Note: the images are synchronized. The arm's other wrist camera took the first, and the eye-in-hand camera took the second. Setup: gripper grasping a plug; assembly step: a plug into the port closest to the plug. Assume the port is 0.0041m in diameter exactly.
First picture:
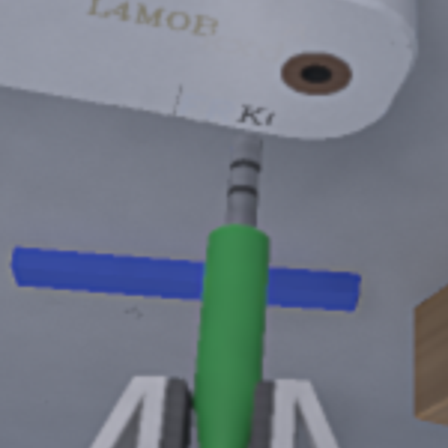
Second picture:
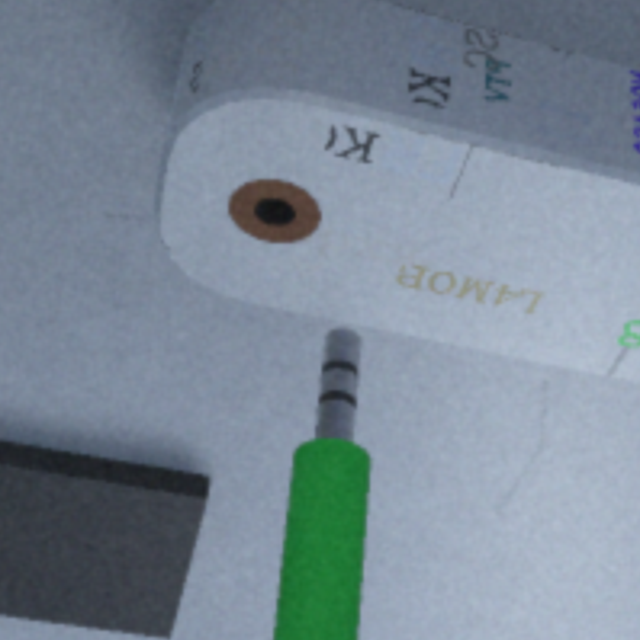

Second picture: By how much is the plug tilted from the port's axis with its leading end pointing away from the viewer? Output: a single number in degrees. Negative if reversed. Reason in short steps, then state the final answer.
Leading end at x=343, y=335
30 mm back along its center line: x=317, y=620
If it were straight, that would be at x=316, y=616
The difference has a component of 4.0 px away from the viewer
At about 5.32 px/mm, that's 4.0 / 5.32 = 0.8 mm
Its tail end leans asin(0.8 / 30) = 2° that way, so its leading end points toward the viewer
So: -2
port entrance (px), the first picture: x=316, y=74
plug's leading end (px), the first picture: x=248, y=138
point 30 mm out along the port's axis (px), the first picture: x=306, y=288
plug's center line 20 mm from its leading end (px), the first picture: x=235, y=288
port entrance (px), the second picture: x=274, y=211
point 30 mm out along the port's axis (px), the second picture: x=238, y=465
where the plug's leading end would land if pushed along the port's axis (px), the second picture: x=352, y=239
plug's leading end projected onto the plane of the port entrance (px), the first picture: x=255, y=55
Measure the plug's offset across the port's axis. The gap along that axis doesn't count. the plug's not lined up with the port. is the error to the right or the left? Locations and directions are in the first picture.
to the left
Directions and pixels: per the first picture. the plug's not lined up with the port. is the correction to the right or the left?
to the right
